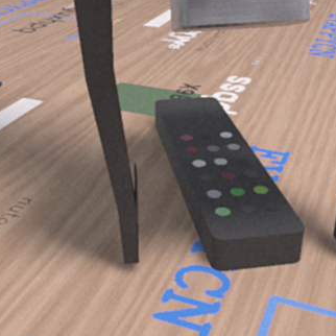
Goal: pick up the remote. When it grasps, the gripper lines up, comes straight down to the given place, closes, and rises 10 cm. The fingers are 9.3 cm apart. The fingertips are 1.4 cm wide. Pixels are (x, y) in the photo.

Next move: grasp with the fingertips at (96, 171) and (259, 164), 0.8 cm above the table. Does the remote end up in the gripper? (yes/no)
yes
